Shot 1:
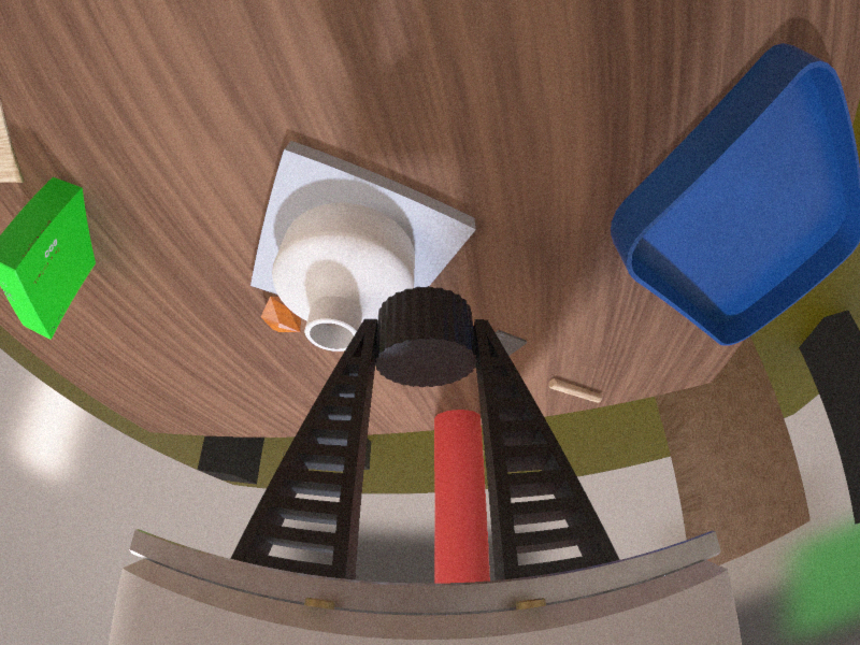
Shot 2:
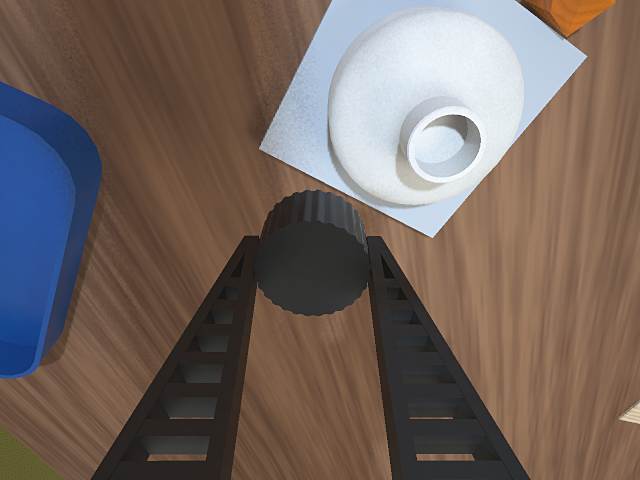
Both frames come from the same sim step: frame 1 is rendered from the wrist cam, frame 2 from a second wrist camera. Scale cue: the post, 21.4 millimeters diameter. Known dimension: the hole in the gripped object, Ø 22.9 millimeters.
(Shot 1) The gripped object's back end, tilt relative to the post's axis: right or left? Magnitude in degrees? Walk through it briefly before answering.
Leading end at (424, 316)
10 mm back along its center line: (425, 344)
If it were straight, that would be at (424, 344)
The difference has a component of 1.1 px right
At about 3.41 px/mm, that's 1.1 / 3.41 = 0.3 mm
Its back end leans asin(0.3 / 10) = 2° that way, so its leading end points left
Answer: Right, 2 degrees

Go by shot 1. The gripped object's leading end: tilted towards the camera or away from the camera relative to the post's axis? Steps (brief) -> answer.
If it were straight, the gripped object would be seen about 52° from end-on
It's seen about 54° from end-on
Its back end leans 54 - 52 = 2° away from the camera, so its leading end points towards the camera
Answer: Towards

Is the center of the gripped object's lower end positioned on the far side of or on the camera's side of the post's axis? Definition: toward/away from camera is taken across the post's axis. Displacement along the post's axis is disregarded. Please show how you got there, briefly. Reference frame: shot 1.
Shot 1: leading end at (424, 316), post at (331, 336)
Shot 2: leading end at (314, 236), post at (447, 147)
Let g be the gap along the axis, d the offset away from shot 1's camera, and s the offset to the right in shot 1
s ≈ 30.7 mm
In shot 1 it looks -11.1 mm out along the axis: 0.84 g + 0.54 d - 0.07 s = -11.1
In shot 2 it looks -41.6 mm across the axis (right is positive): 0.82 d - 0.57 s = -41.6
Solving: g = 8.2 mm, d = -29.4 mm
Answer: Camera's side

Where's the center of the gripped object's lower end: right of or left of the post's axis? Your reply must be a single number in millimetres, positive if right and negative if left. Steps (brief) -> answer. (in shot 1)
Leading end at (424, 316), post at (331, 336)
Gap along the axis ≈ 8.4 mm
Pushed straight on, it lands at (425, 296)
Its miss has a component of 87.8 px right
Scale that way ≈ 2.86 px/mm
Offset = 87.8 / 2.86 = 30.7 mm
Answer: 30.7

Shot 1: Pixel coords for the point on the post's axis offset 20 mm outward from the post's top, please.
(323, 383)

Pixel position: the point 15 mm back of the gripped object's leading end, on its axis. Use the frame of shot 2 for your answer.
(312, 267)

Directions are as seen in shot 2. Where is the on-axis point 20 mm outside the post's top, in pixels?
(472, 178)

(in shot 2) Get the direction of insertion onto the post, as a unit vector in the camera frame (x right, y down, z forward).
[-0.01, -0.55, 0.84]

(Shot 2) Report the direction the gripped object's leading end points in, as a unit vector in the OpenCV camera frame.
[0.02, -0.52, 0.86]

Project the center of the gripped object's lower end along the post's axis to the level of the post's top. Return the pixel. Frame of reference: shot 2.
(314, 221)
